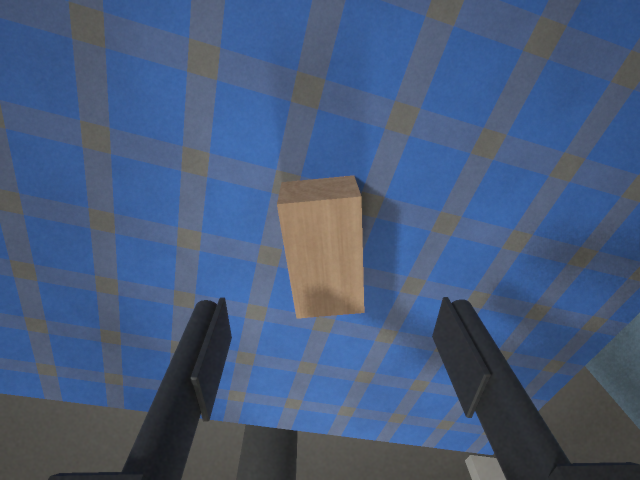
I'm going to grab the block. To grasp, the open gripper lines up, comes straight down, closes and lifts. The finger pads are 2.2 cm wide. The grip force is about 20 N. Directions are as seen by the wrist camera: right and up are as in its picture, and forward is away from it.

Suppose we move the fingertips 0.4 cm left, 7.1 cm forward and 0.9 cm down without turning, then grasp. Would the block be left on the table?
No.

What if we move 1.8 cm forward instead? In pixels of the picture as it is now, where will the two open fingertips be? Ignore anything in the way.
(240, 308) and (422, 307)

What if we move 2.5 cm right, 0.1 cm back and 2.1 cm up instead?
(291, 267) and (499, 267)

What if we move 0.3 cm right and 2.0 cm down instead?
(236, 368) and (444, 366)

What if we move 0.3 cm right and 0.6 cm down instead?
(237, 331) and (444, 330)
